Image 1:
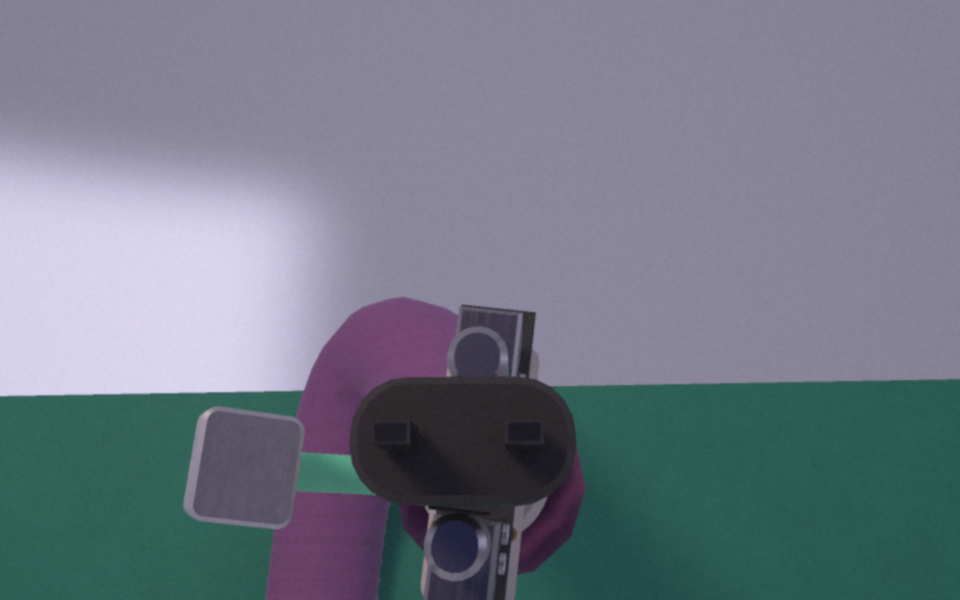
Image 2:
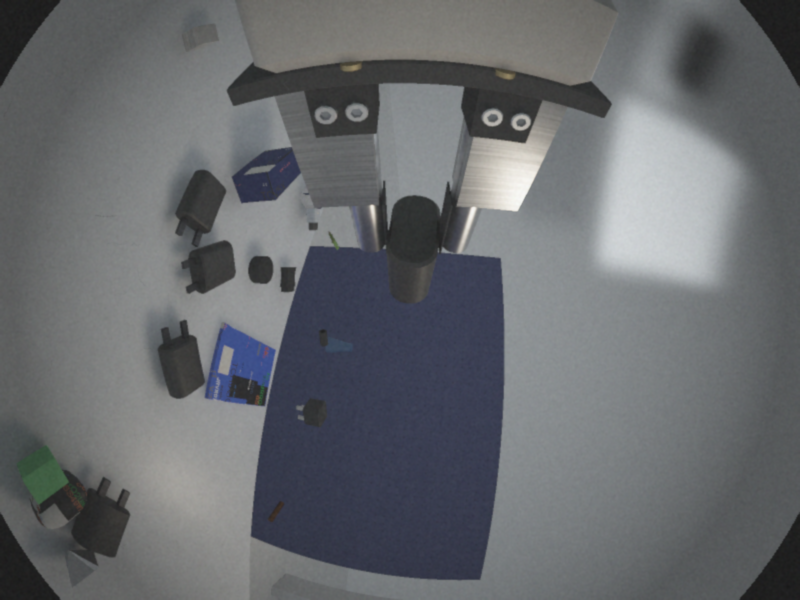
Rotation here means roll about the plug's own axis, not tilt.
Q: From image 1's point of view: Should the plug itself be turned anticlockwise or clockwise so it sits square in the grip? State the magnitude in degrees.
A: 6.6 degrees clockwise
